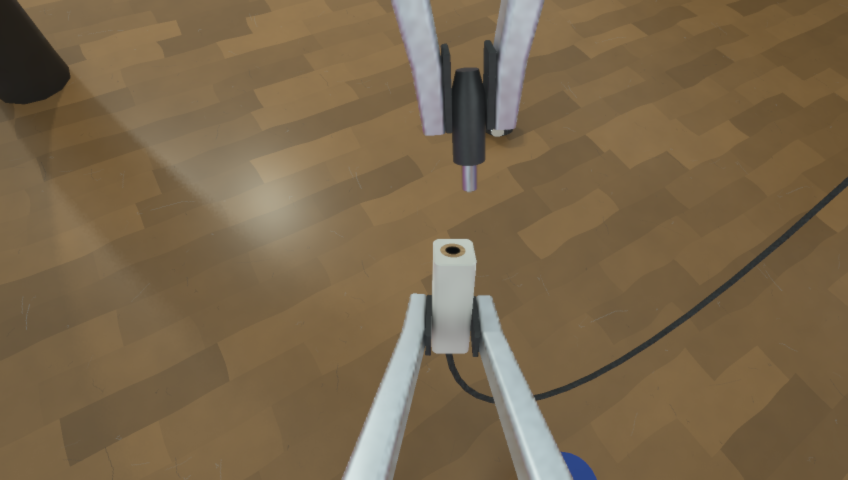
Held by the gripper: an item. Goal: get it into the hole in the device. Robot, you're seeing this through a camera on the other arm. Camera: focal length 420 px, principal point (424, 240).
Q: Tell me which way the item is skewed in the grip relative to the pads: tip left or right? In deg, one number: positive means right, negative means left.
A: 0

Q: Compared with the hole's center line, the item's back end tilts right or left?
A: left

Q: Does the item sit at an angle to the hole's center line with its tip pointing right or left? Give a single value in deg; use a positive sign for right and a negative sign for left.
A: +5

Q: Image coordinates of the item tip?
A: (469, 190)

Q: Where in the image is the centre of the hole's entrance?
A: (452, 250)

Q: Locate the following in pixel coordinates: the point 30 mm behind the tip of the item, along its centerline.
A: (467, 101)

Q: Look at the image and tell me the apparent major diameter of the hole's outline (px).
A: 15 px

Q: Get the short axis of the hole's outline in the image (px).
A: 8 px

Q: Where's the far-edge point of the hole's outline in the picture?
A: (453, 246)

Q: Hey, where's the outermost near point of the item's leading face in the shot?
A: (469, 192)

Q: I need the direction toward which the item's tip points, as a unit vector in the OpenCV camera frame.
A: [0.08, 0.85, 0.52]

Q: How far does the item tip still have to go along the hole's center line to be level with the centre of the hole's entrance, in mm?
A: 24.9 mm

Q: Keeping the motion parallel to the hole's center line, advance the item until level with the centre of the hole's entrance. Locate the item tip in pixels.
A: (465, 250)
